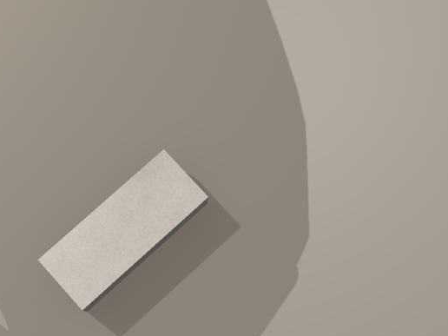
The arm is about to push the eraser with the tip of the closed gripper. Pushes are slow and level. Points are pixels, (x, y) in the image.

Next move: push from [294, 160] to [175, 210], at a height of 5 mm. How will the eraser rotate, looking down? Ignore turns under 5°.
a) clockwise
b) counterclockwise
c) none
c
